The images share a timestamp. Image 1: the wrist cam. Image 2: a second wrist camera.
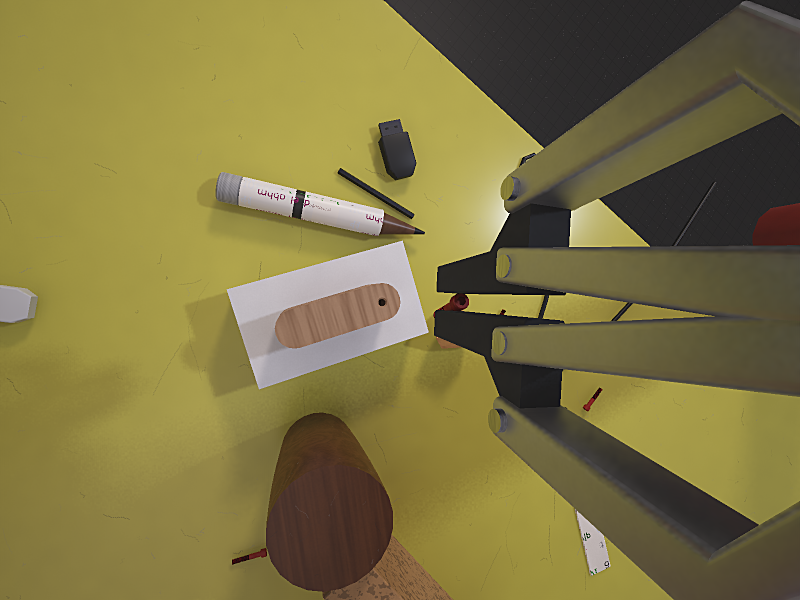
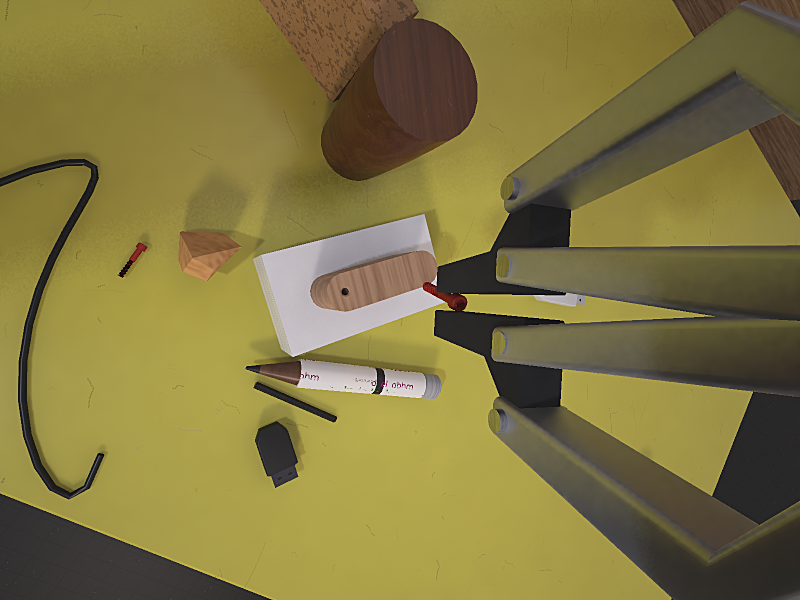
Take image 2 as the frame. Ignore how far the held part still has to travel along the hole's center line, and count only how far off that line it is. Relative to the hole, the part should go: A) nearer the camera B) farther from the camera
B

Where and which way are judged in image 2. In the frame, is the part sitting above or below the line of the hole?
Above

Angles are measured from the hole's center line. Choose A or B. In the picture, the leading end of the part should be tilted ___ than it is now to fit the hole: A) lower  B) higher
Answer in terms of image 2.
A
